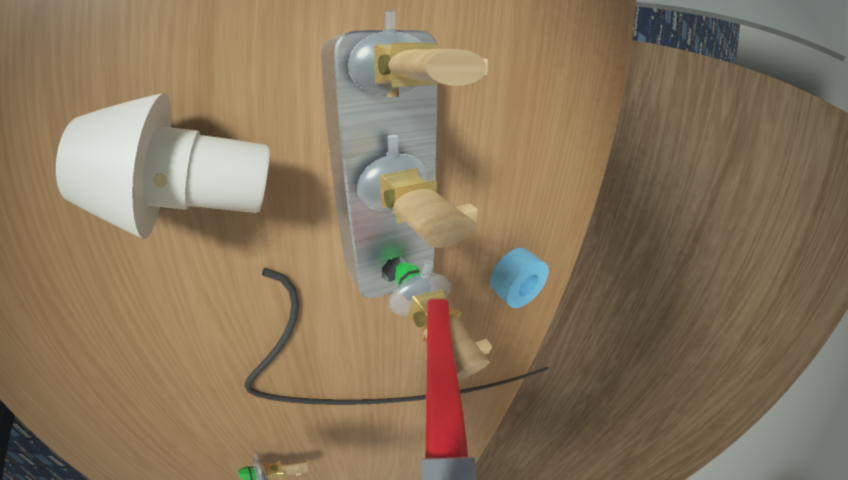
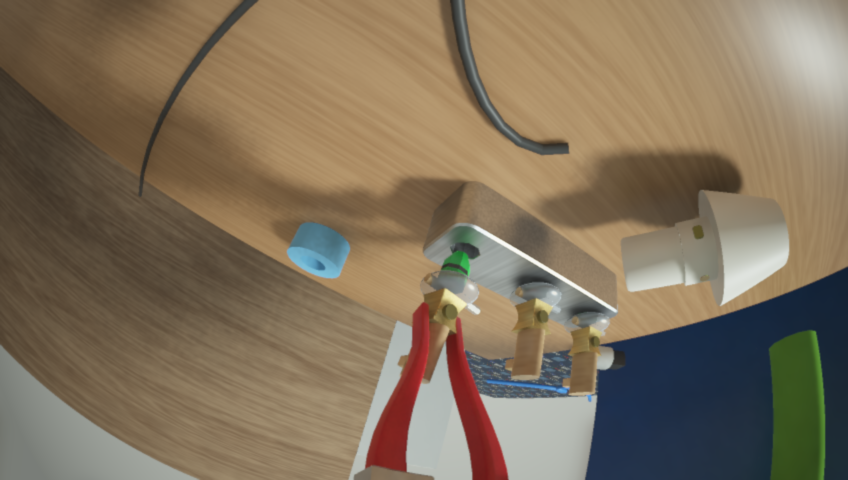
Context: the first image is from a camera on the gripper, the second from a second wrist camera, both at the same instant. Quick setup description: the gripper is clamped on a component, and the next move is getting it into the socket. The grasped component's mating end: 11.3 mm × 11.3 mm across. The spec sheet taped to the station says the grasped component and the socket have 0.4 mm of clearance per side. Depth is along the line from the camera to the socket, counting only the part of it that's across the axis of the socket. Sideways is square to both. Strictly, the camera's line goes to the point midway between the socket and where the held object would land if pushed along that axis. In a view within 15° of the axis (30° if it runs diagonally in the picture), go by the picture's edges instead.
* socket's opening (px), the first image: (394, 269)
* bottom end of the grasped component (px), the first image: (402, 267)
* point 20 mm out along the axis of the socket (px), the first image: (414, 296)
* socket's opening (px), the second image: (465, 251)
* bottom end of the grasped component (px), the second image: (461, 255)
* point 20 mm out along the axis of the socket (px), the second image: (456, 292)
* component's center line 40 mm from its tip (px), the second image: (430, 336)
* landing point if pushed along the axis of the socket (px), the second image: (461, 254)
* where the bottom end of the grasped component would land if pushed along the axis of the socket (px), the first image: (401, 266)
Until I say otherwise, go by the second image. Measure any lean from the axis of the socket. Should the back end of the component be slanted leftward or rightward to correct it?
It should be slanted rightward.
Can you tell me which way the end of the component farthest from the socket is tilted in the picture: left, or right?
Left
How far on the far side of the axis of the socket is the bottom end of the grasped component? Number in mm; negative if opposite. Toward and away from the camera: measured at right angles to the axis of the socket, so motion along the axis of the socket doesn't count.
3.3
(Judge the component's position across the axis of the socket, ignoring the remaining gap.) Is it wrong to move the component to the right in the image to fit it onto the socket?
No
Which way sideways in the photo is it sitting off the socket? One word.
left
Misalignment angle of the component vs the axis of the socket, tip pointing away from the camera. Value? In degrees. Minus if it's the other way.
4
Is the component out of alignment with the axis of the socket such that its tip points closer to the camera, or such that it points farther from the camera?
farther
